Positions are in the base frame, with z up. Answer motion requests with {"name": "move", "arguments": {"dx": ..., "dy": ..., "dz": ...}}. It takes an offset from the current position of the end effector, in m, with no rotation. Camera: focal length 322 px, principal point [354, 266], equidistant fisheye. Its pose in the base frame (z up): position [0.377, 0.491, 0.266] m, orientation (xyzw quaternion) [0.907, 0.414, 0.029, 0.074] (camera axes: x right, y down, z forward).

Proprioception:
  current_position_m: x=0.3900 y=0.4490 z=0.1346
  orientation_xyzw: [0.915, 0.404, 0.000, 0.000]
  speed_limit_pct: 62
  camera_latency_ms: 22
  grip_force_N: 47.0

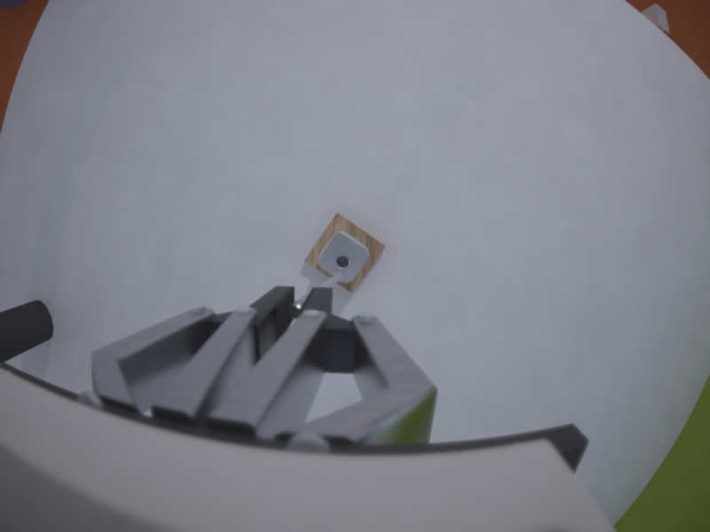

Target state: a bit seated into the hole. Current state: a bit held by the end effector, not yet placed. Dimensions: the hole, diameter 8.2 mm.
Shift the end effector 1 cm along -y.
{"name": "move", "arguments": {"dx": 0.0000, "dy": -0.0100, "dz": 0.0000}}
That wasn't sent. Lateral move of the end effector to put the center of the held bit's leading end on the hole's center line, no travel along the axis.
{"name": "move", "arguments": {"dx": -0.0050, "dy": 0.0058, "dz": 0.0000}}
